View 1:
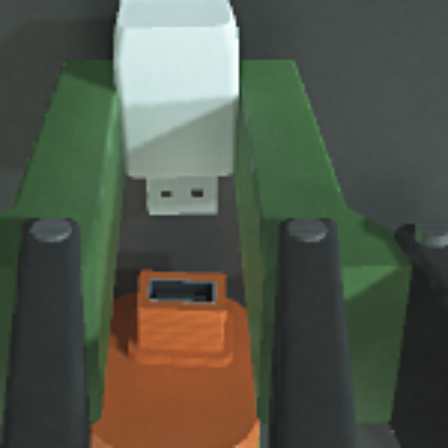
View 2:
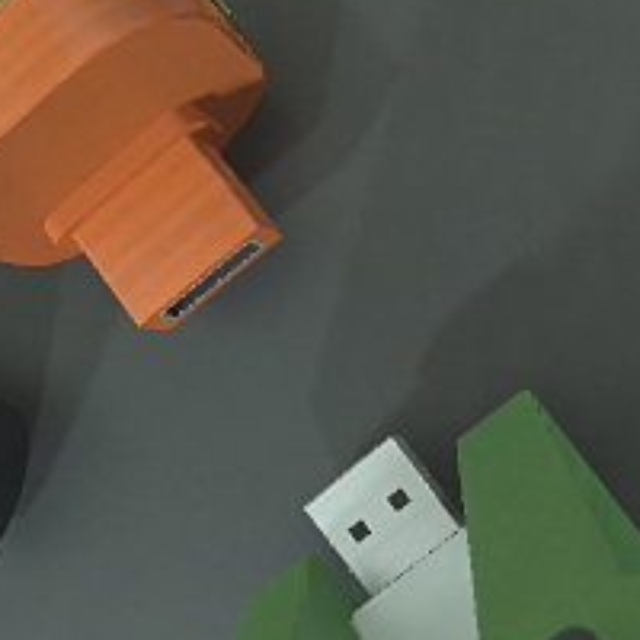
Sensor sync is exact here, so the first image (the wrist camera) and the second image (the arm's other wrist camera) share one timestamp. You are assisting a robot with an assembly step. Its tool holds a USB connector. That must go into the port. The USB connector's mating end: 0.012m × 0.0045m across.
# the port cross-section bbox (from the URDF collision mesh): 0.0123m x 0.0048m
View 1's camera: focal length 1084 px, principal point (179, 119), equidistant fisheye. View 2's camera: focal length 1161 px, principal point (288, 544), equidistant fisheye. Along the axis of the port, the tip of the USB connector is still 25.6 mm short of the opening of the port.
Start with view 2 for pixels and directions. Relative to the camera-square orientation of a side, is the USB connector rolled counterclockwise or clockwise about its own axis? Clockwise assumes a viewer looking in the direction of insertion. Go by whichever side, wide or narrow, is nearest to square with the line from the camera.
Counterclockwise

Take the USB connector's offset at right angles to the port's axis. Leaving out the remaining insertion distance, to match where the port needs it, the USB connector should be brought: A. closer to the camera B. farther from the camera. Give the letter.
B

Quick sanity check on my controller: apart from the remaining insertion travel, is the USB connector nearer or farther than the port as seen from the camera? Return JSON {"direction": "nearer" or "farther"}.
{"direction": "nearer"}

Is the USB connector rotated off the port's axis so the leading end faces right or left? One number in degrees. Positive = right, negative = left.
-1

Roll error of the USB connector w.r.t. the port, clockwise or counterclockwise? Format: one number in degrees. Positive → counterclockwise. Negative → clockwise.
3

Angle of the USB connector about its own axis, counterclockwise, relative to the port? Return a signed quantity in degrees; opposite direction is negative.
3

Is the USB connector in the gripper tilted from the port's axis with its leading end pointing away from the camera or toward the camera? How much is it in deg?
Away, 4°

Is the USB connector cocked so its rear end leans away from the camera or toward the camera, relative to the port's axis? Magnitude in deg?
Toward, 4°
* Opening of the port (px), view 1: (182, 290)
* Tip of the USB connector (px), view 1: (182, 205)
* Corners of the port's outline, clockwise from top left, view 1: (151, 280), (214, 282), (213, 301), (149, 299)
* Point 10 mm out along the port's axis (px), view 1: (182, 257)
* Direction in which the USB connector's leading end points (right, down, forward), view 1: [0.03, 0.70, 0.71]
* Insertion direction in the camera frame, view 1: [-0.01, 0.75, 0.66]
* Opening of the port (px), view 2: (211, 280)
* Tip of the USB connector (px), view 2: (351, 470)
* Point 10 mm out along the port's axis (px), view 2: (266, 352)
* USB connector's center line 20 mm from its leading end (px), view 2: (468, 623)
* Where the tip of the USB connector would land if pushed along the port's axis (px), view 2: (208, 278)
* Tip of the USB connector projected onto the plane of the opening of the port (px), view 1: (181, 297)
